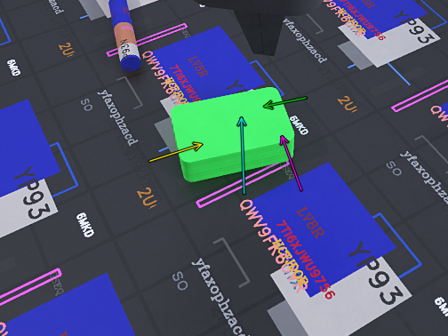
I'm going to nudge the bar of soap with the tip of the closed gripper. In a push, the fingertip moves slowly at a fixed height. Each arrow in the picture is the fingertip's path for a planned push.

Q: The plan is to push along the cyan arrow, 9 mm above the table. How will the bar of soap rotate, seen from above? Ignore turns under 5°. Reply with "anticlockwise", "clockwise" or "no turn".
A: anticlockwise
